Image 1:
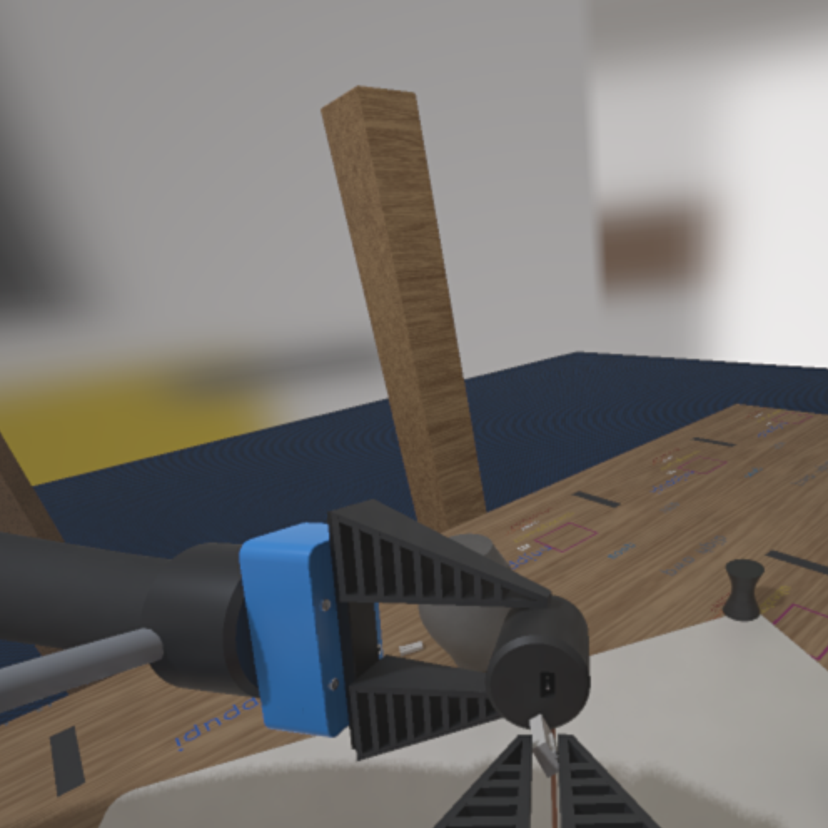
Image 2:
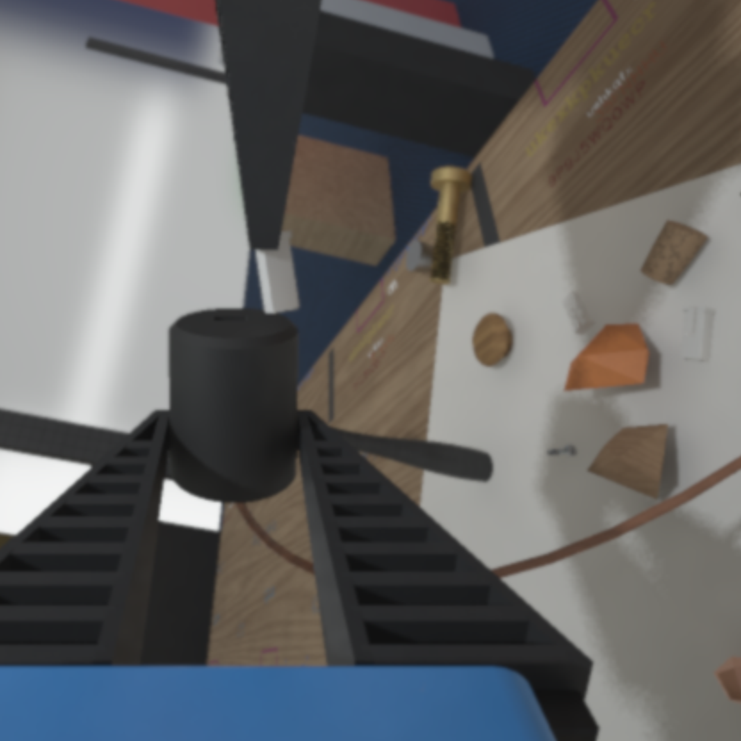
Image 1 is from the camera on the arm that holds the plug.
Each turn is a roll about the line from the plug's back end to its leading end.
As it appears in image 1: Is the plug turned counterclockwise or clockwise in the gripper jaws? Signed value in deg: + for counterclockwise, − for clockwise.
28
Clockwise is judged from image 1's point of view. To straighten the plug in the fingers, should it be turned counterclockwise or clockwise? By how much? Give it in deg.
clockwise, 28 degrees
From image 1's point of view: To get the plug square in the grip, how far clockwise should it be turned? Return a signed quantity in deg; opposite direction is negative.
28
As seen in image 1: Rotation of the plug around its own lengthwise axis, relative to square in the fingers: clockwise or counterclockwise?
counterclockwise
